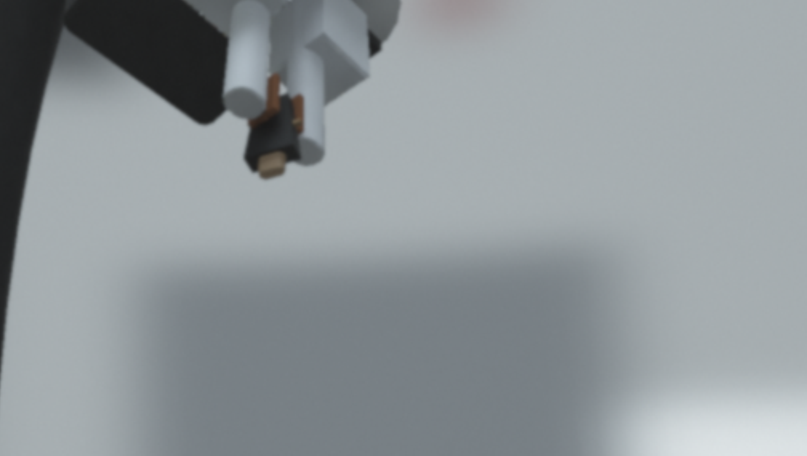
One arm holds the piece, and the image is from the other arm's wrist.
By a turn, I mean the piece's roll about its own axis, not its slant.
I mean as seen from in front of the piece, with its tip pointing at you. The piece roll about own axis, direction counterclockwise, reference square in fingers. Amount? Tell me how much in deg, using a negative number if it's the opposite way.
-20
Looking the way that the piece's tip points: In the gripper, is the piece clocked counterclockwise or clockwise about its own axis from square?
Counterclockwise
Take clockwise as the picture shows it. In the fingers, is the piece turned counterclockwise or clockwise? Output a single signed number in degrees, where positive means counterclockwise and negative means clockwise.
-20
